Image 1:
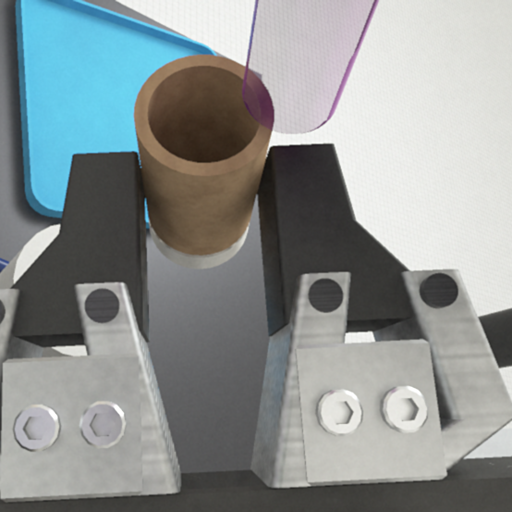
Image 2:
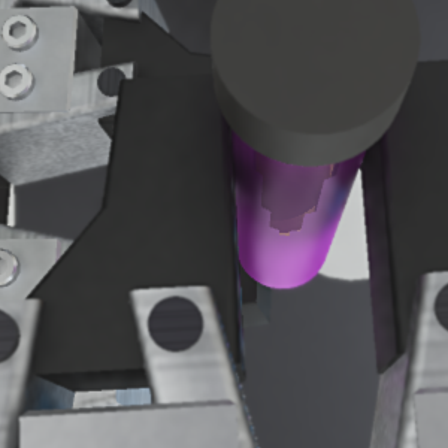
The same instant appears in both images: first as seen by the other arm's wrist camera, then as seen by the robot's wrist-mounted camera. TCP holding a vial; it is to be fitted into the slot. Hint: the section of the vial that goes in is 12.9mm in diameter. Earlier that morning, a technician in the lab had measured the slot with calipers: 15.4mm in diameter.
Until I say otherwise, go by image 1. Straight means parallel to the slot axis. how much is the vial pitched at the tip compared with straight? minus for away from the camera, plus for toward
+2°
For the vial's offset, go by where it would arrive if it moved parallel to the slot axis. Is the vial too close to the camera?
No.
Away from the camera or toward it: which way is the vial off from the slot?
away
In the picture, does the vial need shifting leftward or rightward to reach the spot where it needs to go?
It needs shifting leftward.
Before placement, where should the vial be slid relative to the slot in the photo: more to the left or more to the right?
It should be slid more to the left.
